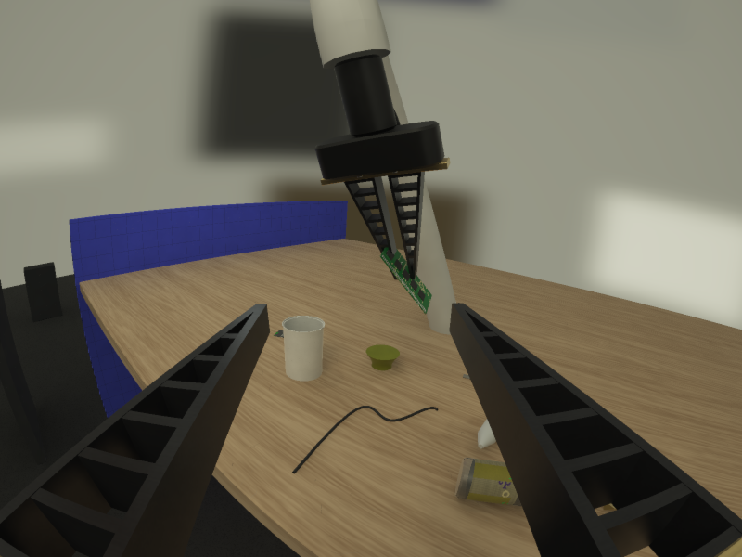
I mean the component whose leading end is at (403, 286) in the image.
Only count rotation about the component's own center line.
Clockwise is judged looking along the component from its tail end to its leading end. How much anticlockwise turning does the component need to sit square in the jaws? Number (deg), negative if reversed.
26
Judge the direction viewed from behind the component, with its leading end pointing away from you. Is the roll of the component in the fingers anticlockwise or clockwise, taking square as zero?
clockwise
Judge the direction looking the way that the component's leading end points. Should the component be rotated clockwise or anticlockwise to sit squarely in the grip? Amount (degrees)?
26 deg anticlockwise
